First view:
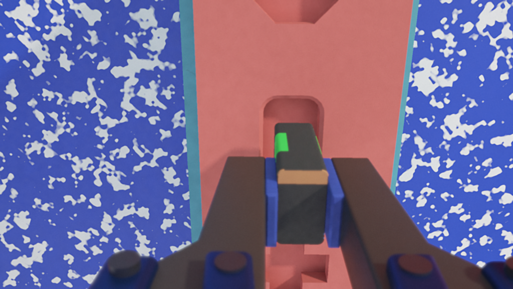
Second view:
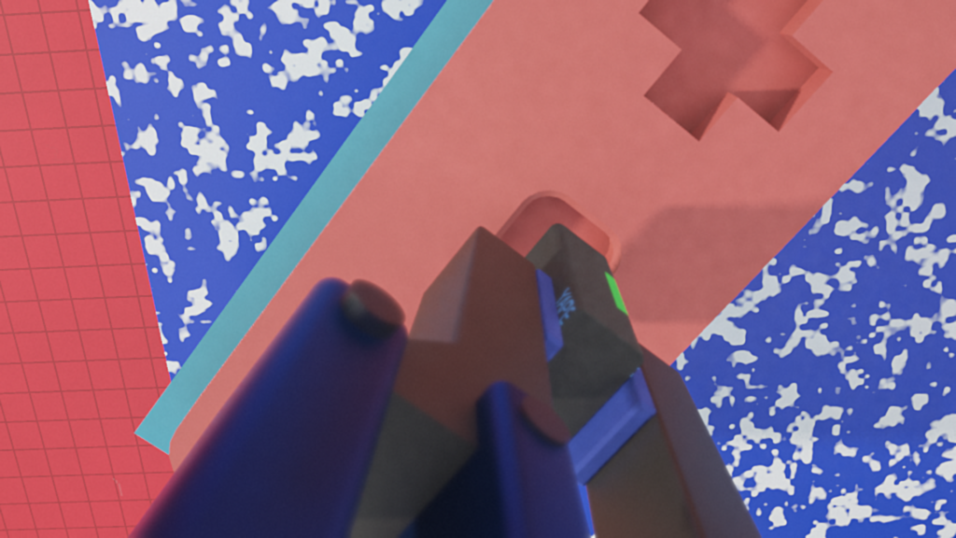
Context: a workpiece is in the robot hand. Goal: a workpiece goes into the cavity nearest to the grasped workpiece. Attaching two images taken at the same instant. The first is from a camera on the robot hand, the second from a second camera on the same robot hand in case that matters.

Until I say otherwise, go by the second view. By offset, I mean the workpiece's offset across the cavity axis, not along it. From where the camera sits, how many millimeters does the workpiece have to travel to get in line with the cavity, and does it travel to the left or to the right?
1 mm, to the left
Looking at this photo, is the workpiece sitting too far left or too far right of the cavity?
It's sitting too far right.
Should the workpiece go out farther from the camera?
Yes
